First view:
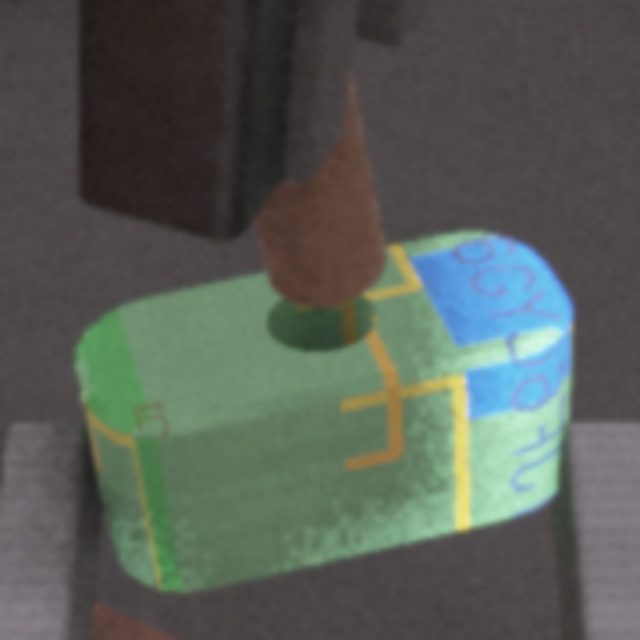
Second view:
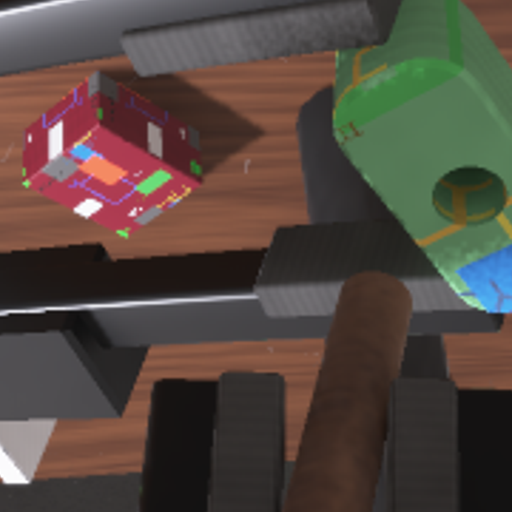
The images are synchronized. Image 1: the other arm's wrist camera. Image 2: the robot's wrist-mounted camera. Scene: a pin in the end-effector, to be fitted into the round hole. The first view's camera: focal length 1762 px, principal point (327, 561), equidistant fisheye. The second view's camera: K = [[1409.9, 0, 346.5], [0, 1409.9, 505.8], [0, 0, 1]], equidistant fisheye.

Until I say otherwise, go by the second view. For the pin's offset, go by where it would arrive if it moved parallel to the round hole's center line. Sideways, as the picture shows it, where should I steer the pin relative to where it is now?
Further right
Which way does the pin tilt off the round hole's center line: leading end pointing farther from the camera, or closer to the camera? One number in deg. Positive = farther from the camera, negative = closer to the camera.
4
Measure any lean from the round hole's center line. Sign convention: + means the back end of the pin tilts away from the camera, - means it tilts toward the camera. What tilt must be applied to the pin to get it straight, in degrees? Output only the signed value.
+4
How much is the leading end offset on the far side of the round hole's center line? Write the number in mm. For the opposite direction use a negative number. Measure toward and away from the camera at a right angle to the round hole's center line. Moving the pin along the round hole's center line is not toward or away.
4
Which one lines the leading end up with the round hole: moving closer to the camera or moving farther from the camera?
Closer
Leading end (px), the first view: (328, 272)
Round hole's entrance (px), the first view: (321, 318)
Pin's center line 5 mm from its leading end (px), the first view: (315, 215)
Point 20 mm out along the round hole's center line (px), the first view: (301, 90)
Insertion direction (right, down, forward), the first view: [0.07, 0.72, 0.69]
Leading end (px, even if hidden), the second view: (376, 297)
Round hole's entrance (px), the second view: (469, 196)
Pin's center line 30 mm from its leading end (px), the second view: (331, 491)
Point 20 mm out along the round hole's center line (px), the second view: (478, 313)
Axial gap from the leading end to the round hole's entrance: 12 mm
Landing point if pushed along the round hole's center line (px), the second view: (376, 228)
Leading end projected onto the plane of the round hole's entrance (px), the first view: (340, 412)
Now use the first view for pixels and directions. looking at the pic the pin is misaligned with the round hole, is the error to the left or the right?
to the right
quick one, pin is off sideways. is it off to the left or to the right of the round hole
to the right
